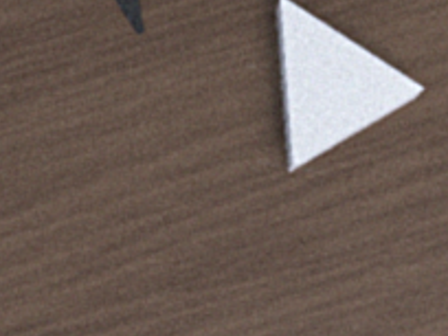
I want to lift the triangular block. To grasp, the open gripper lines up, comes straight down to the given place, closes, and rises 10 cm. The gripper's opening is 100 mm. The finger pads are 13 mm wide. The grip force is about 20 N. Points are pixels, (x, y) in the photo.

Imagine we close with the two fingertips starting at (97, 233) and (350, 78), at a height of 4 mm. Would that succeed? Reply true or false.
false
